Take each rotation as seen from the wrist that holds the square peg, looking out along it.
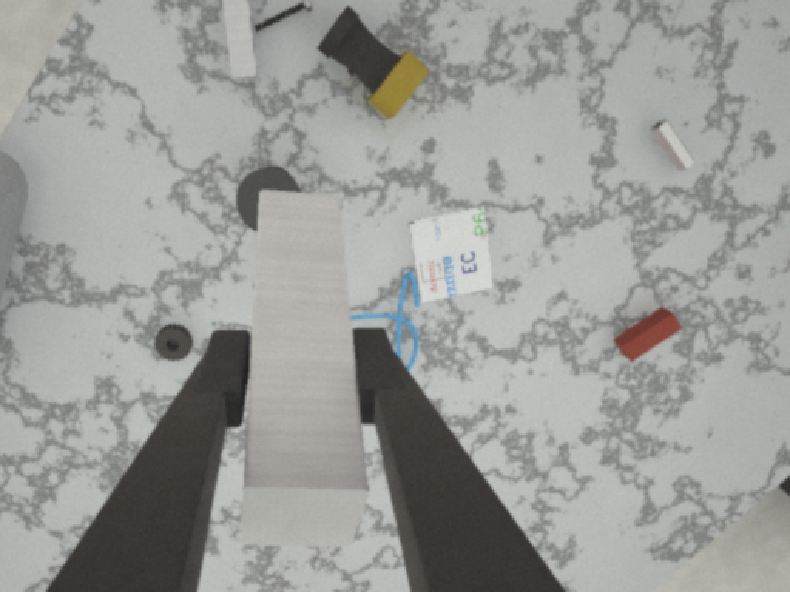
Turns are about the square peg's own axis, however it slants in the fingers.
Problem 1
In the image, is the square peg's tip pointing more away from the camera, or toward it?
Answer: Away
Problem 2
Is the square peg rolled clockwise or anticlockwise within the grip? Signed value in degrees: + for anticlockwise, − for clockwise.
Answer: -6
